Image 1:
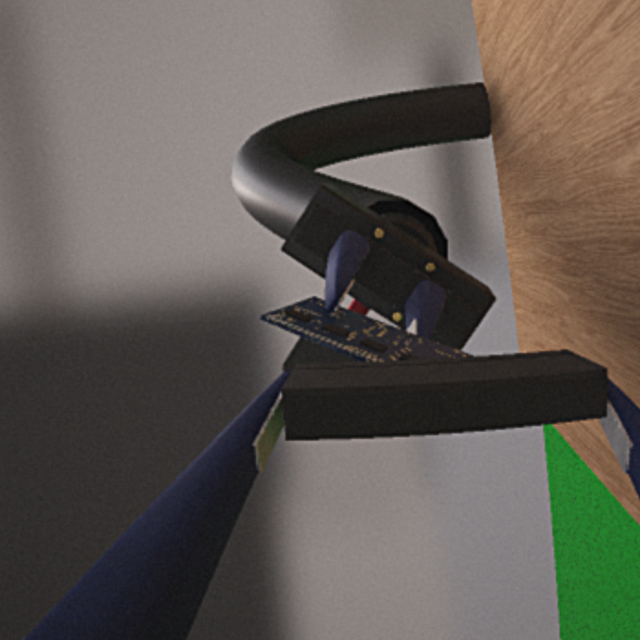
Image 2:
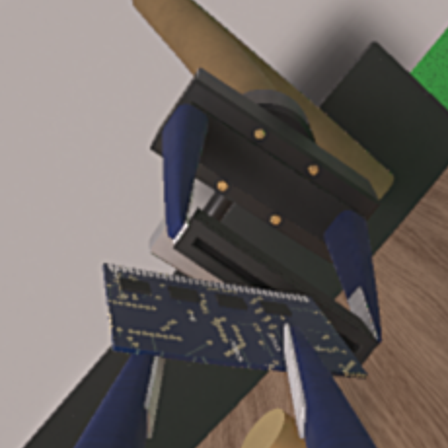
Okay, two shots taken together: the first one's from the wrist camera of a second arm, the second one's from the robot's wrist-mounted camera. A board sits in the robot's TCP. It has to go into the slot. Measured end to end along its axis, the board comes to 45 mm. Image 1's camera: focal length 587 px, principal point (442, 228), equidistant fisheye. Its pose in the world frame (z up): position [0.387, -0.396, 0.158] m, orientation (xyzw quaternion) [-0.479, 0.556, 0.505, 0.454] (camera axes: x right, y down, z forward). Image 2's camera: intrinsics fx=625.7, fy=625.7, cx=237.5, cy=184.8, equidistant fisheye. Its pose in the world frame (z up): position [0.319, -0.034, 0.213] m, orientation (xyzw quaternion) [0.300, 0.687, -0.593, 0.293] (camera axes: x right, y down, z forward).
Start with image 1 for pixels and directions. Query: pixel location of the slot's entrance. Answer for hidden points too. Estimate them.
(435, 379)
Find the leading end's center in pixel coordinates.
(352, 355)
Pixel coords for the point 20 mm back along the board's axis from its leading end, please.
(371, 341)
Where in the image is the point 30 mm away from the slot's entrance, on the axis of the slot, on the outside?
(425, 360)
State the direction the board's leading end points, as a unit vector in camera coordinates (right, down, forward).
[-0.19, 0.03, -0.98]
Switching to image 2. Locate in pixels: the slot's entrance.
(279, 298)
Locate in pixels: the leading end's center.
(211, 283)
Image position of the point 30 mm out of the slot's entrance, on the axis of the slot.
(288, 324)
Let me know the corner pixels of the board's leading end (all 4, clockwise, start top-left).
(107, 262), (306, 296), (305, 300), (106, 267)
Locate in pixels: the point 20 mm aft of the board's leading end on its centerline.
(226, 316)
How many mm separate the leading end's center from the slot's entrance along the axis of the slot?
19 mm
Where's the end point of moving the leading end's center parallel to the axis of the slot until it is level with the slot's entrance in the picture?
(212, 270)
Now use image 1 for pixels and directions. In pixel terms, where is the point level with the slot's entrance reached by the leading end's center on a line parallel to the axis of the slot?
(350, 367)
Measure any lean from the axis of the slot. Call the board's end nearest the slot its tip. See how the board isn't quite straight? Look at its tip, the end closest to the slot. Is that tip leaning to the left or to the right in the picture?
Left
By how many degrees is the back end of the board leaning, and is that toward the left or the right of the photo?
18°, toward the right.
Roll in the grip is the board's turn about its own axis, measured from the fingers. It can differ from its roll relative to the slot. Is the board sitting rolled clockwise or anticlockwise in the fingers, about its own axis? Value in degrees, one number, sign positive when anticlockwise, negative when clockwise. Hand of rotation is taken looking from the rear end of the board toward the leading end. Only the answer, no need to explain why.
-17
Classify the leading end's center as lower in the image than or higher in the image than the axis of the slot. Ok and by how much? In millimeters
higher, 4 mm
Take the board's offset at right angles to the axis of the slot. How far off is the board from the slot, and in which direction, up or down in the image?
4 mm up
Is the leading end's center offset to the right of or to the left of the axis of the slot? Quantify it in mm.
left, 24 mm
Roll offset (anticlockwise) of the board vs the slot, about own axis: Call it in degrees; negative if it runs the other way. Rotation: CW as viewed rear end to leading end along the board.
+20
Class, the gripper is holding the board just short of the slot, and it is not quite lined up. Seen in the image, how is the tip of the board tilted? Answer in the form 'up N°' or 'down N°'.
down 4°
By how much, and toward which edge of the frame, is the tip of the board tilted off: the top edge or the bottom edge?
4° toward the bottom edge
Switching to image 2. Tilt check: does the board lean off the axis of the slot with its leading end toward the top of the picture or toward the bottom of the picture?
up
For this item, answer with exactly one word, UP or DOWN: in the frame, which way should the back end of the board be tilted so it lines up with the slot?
UP
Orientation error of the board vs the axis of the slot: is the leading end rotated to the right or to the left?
left
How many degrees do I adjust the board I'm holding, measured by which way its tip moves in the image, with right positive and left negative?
13°
